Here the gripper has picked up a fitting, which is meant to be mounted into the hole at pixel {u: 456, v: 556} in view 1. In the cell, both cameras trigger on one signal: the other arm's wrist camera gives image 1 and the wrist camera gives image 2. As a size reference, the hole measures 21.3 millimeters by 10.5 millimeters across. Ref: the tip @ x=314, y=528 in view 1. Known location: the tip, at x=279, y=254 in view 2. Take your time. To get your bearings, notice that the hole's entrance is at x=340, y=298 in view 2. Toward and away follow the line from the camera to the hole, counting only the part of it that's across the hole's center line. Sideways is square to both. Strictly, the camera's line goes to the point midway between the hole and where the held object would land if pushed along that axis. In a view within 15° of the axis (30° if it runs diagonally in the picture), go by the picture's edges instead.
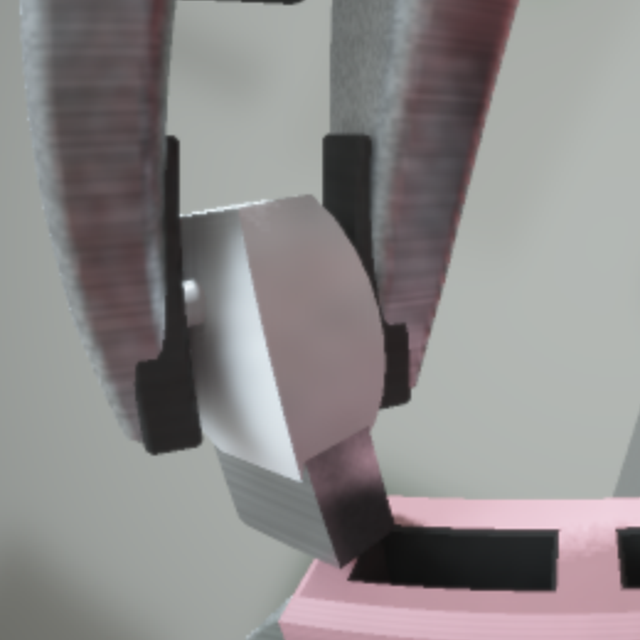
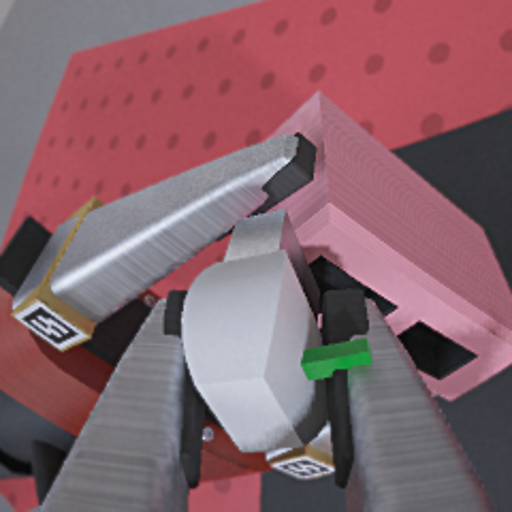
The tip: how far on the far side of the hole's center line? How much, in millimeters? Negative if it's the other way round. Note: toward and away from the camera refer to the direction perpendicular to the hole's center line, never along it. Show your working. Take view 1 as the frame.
View 1: tip at x=314, y=528, hole at x=456, y=556
View 2: tip at x=279, y=254, hole at x=340, y=298
Let g be the gap along the axis, d the offset away from view 1's camera, and s the offset to the right in view 1
s ≈ -15.8 mm
In view 1 it looks 4.6 mm out along the axis: 0.81 g + 0.59 d + 0.08 s = 4.6
In view 2 it looks -9.1 mm out along the axis: 0.72 g - 0.61 d + 0.33 s = -9.1
Solving: g = 1.4 mm, d = 8.0 mm
Answer: 8.0
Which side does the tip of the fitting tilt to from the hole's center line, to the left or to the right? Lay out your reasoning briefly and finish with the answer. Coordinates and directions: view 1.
Tip at x=314, y=528
30 mm back along its center line: x=247, y=280
If it were straight, that would be at x=271, y=279
The difference has a component of 25.3 px to the left
At about 9.05 px/mm, that's 25.3 / 9.05 = 2.8 mm
Its back end leans asin(2.8 / 30) = 5° that way, so its tip points to the right
Answer: Right
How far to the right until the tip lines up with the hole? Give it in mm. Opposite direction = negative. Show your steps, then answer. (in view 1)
Tip at x=314, y=528, hole at x=456, y=556
Gap along the axis ≈ 1.4 mm
Pushed straight in, it lands at x=316, y=537
Its miss has a component of 134.3 px to the left
Scale that way ≈ 8.5 px/mm
Offset = 134.3 / 8.5 = 15.8 mm
Answer: 15.8
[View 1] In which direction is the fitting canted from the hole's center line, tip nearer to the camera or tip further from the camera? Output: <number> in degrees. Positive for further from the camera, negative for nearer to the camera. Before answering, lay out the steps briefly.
If it were straight, the fitting would be seen about 58° from end-on
It's seen about 61° from end-on
Its back end leans 61 - 58 = 3° further from the camera, so its tip points nearer to the camera
Answer: -3
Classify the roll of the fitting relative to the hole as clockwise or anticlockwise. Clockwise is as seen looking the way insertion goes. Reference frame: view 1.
Clockwise
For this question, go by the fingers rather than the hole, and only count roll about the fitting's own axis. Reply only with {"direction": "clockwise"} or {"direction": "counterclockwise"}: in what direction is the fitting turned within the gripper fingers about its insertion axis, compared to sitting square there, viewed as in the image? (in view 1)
{"direction": "counterclockwise"}
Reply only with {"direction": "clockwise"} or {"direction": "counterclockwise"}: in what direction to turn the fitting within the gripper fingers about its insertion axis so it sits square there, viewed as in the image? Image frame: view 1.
{"direction": "clockwise"}
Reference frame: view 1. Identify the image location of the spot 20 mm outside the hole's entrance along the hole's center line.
x=436, y=394
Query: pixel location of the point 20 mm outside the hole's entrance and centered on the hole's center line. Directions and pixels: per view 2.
x=346, y=376
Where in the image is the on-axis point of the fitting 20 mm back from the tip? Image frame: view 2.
x=267, y=329
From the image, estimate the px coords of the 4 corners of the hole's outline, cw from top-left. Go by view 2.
x=282, y=287, x=320, y=258, x=395, y=307, x=357, y=333
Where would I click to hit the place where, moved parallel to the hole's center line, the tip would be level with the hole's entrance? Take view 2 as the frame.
x=280, y=250
